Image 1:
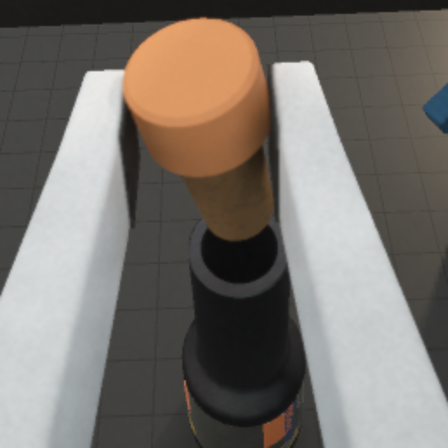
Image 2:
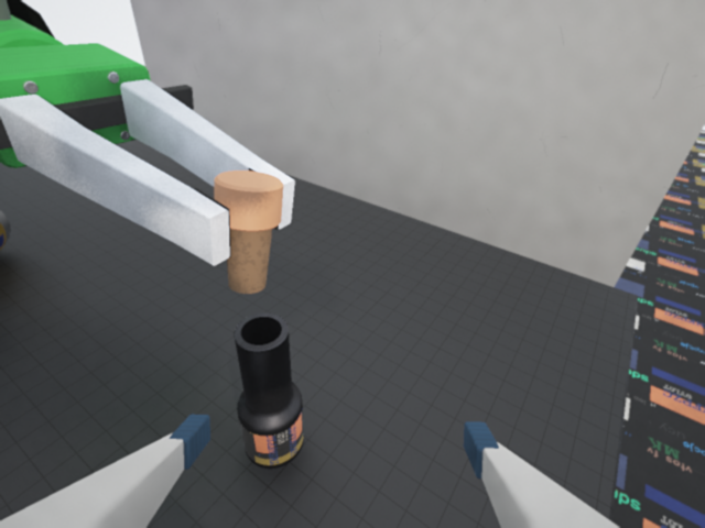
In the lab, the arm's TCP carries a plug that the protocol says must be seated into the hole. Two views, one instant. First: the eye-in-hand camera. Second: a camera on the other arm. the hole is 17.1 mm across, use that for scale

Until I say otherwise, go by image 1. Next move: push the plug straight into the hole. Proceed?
No. Tilt the plug's rear end 10° to the right, pivoting on its bottom. Shift the plug 5.0 mm further from the camera. Then slide it straight in.

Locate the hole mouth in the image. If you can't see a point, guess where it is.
(239, 246)

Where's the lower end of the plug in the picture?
(238, 207)

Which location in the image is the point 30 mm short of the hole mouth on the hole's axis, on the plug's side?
(236, 162)

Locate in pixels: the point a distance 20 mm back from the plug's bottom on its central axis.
(217, 146)

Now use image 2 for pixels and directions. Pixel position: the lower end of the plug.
(247, 284)

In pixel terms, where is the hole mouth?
(261, 330)

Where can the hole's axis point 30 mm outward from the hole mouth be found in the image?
(254, 273)

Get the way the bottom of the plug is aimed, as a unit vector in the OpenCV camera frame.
[-0.14, 0.89, 0.44]

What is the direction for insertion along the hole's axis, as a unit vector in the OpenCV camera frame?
[-0.05, 0.82, 0.57]

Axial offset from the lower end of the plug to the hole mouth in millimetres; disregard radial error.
22.4 mm

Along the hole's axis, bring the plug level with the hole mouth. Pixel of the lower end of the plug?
(252, 325)

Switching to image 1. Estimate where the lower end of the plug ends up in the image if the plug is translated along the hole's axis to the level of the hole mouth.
(240, 268)

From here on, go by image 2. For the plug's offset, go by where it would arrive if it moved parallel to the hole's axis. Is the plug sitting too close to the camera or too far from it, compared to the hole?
Too far

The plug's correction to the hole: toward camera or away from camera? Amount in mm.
Toward camera, 3.8 mm.
